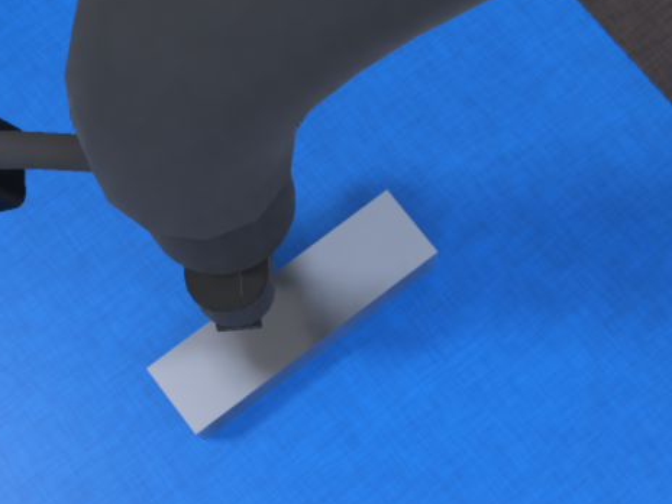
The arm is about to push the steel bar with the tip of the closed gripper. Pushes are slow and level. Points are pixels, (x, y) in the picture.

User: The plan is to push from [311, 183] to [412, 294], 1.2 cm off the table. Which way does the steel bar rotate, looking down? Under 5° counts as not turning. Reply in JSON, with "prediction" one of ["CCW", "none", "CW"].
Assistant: {"prediction": "CW"}
